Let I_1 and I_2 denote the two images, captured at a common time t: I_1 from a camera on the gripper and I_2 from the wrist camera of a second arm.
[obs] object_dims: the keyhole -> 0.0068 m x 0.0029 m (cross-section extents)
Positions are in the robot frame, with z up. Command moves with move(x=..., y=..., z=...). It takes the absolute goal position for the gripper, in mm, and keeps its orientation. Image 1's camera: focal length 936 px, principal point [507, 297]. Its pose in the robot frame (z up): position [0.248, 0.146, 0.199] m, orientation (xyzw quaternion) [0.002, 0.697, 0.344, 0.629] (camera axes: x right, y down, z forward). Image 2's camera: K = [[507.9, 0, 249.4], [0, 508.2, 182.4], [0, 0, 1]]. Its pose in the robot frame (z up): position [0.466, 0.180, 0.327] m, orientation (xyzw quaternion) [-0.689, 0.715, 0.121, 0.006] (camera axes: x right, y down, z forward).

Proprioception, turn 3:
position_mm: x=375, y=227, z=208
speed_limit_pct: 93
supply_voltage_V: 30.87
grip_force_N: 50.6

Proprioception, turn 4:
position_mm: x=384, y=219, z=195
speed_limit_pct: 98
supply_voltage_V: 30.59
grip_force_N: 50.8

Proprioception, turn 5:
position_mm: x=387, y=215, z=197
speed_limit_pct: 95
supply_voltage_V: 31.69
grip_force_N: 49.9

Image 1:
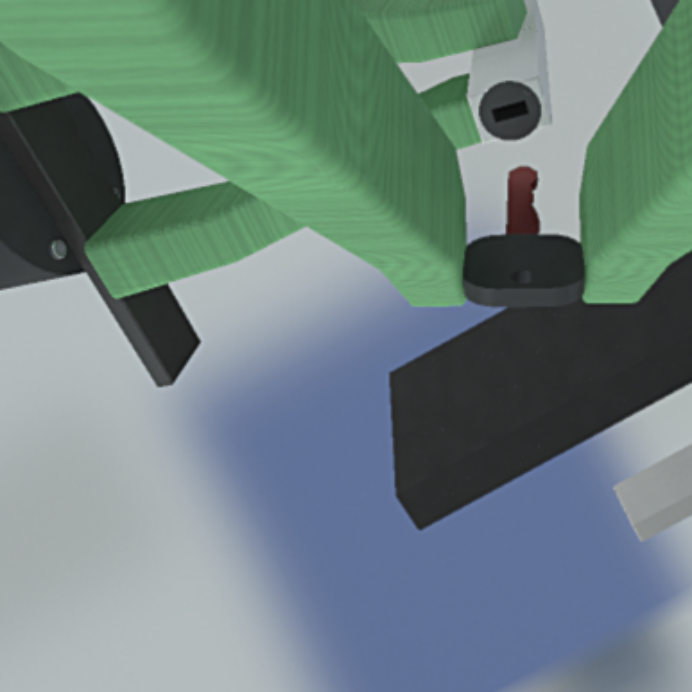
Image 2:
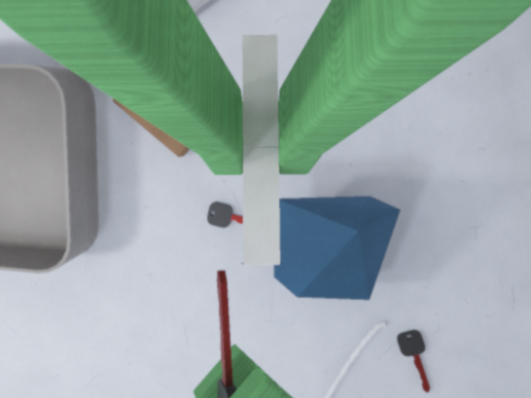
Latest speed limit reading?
95%

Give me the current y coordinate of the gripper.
215

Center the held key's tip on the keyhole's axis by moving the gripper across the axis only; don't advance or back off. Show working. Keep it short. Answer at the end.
Now at x=387, y=215, z=197
Move by x=-1, y=-12, z=-2
x: 387 - 1 = 386
y: 215 - 12 = 203
z: 197 - 2 = 195
Answer: move(x=386, y=203, z=195)

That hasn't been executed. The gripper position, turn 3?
x=375, y=227, z=208
